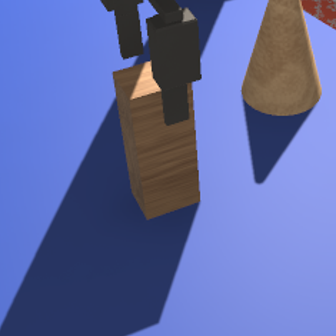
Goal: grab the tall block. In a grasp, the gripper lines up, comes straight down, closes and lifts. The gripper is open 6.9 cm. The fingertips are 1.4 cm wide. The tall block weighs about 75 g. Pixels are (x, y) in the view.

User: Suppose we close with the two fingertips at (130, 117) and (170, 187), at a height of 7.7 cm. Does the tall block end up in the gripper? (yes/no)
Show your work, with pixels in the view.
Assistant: Way in: a finger hits the tall block at (136, 80).
Answer: no
